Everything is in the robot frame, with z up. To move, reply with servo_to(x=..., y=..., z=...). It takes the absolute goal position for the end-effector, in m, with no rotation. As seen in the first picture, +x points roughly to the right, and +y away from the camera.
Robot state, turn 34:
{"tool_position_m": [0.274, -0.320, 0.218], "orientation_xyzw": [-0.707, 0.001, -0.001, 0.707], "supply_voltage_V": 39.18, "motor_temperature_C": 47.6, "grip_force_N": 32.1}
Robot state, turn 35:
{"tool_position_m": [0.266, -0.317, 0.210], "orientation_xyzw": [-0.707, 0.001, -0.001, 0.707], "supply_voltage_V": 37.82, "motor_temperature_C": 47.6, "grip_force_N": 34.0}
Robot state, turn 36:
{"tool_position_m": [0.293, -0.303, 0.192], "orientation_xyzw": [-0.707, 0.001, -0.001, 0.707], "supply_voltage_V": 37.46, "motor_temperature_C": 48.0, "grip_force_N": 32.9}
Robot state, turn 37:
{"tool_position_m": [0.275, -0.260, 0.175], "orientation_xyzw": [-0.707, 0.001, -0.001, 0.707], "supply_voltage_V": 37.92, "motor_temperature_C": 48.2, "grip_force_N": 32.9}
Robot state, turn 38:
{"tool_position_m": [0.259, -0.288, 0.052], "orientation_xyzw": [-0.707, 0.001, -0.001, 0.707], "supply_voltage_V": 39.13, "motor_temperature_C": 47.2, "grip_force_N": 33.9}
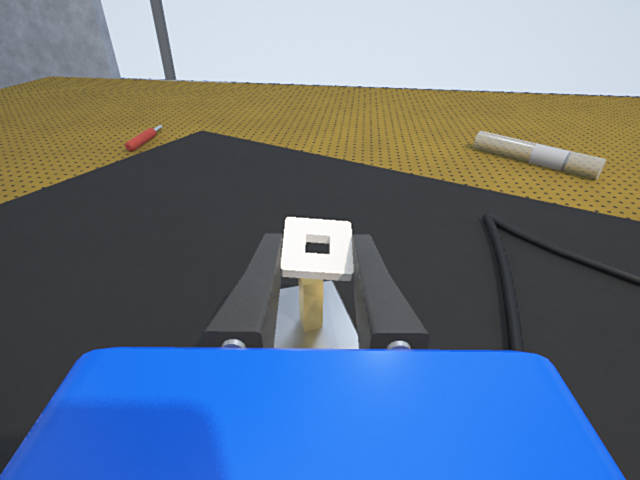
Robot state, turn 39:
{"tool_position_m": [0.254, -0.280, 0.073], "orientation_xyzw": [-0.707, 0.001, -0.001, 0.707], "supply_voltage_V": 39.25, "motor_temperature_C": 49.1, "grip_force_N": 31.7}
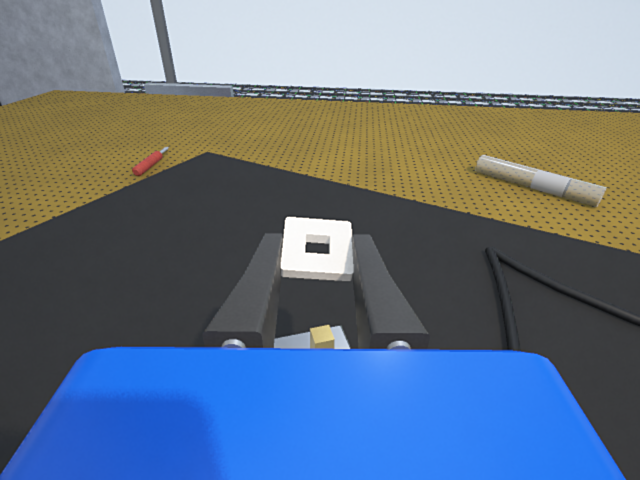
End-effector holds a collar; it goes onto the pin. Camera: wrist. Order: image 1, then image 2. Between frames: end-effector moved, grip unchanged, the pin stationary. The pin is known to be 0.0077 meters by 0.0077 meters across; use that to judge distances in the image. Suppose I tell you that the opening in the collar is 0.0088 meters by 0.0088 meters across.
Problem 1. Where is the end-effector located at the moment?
[0.254, -0.280, 0.073]
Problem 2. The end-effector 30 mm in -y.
servo_to(x=0.254, y=-0.310, z=0.073)
